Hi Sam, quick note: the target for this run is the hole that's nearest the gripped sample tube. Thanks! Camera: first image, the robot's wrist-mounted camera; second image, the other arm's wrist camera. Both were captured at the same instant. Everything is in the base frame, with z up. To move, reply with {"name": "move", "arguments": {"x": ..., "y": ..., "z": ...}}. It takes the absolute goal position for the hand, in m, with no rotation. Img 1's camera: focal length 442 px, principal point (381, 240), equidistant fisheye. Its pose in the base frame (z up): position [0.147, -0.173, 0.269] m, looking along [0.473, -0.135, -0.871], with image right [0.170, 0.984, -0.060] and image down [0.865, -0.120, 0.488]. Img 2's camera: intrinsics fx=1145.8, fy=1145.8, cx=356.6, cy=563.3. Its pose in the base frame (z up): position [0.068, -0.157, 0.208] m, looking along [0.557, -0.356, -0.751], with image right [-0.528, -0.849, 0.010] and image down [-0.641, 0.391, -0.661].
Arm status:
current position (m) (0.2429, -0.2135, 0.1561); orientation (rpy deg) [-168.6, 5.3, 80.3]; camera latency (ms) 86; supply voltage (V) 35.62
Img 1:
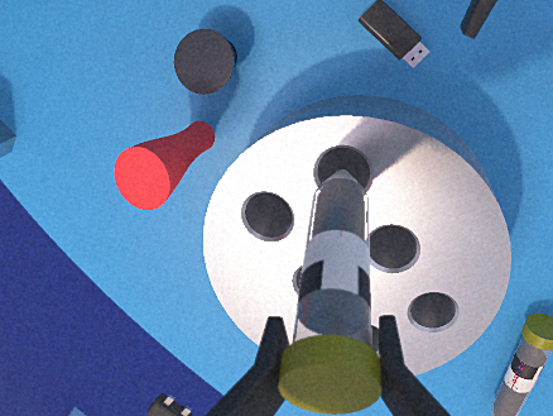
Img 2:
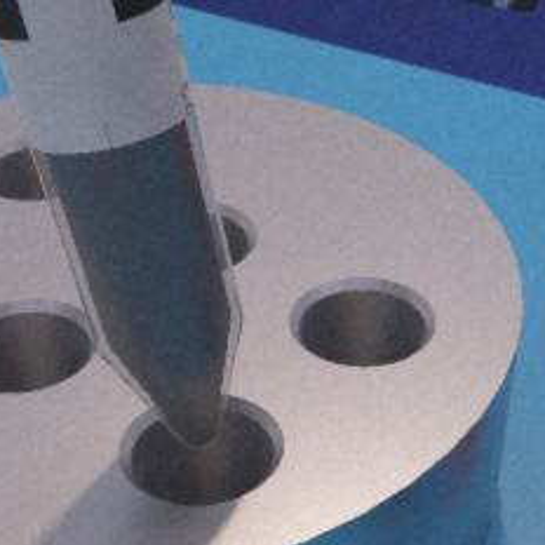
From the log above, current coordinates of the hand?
(0.2429, -0.2135, 0.1561)

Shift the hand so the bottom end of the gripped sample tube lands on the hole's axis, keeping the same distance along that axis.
{"name": "move", "arguments": {"x": 0.2435, "y": -0.2136, "z": 0.1561}}

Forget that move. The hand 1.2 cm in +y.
{"name": "move", "arguments": {"x": 0.2429, "y": -0.2015, "z": 0.1561}}
